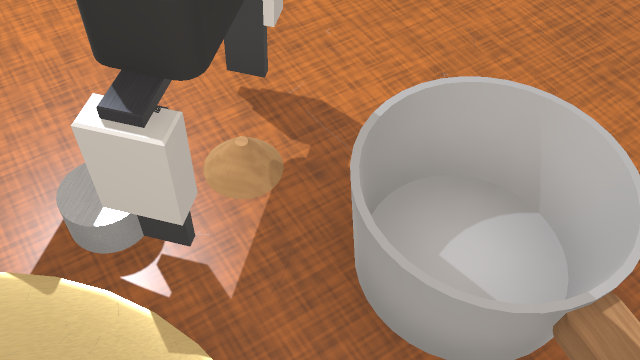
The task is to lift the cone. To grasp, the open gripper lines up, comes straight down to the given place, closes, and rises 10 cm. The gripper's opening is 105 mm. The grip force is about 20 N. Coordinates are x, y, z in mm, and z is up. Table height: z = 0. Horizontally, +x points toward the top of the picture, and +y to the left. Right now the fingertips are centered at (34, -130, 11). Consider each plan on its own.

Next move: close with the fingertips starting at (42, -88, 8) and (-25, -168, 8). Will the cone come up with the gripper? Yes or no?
No

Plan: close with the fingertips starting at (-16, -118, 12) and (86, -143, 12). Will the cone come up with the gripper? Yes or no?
No

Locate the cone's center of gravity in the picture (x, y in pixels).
(243, 159)
